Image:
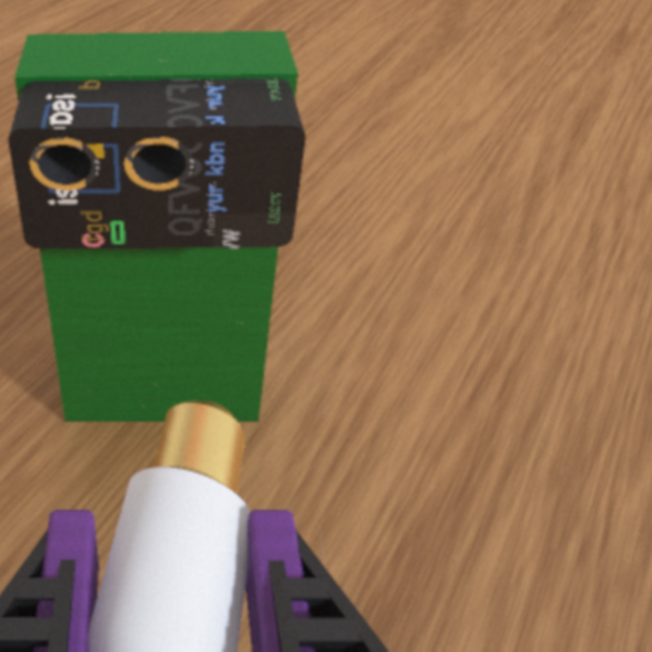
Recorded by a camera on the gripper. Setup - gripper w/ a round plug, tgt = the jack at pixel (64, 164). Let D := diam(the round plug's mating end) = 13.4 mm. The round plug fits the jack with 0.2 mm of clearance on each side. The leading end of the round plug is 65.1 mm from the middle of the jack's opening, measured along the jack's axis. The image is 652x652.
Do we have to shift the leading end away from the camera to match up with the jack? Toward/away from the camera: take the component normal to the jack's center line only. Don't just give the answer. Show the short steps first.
Leading end at (207, 417), jack at (64, 164)
Gap along the axis ≈ 65.1 mm
Pushed straight in, it lands at (189, 158)
Its miss has a component of 12.5 px toward the camera
Scale that way ≈ 3.02 px/mm
Offset = 12.5 / 3.02 = 4.1 mm
=> yes
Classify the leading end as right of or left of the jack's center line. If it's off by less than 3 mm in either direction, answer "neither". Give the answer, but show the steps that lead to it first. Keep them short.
Leading end at (207, 417), jack at (64, 164)
Gap along the axis ≈ 65.1 mm
Pushed straight in, it lands at (189, 158)
Its miss has a component of 124.5 px right
Scale that way ≈ 3.97 px/mm
Offset = 124.5 / 3.97 = 31.4 mm
=> right
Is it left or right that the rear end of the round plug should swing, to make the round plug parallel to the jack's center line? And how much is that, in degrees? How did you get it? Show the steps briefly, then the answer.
Leading end at (207, 417)
30 mm back along its center line: (163, 634)
If it were straight, that would be at (223, 645)
The difference has a component of 58.8 px left
At about 7.58 px/mm, that's 58.8 / 7.58 = 7.8 mm
Its rear end leans asin(7.8 / 30) = 15° that way, so its leading end points right
=> 15 deg right
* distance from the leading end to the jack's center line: 31.6 mm
